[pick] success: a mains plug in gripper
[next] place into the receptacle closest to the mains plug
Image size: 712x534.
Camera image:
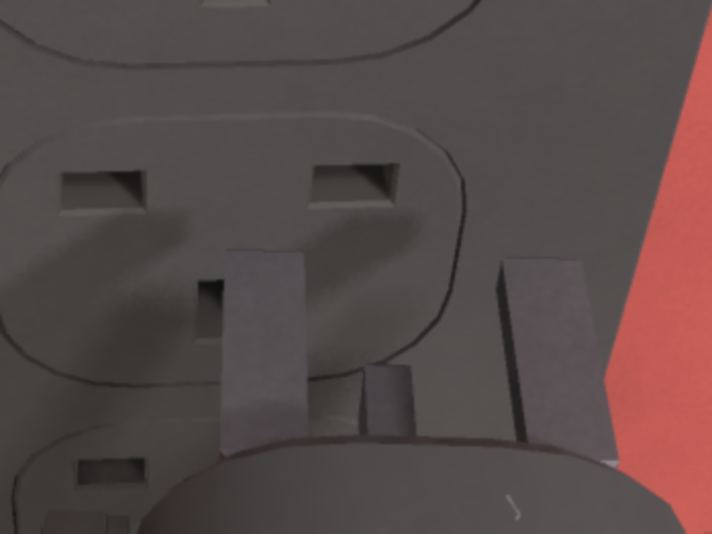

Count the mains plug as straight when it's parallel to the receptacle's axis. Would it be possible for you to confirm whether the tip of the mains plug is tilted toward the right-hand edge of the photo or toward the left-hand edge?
It is tilted toward the right-hand edge.
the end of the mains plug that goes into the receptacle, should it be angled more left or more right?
left
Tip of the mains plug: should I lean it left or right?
Left.
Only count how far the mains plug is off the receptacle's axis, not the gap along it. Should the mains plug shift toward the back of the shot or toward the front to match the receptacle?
Toward the back
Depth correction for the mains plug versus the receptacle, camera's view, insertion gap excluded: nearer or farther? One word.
farther
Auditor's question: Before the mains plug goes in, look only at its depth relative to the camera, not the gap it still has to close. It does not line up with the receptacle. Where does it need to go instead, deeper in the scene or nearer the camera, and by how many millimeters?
Deeper in the scene, 2 mm
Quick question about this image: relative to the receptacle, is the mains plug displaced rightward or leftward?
It's displaced rightward.
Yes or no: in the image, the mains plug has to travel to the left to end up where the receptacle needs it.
Yes
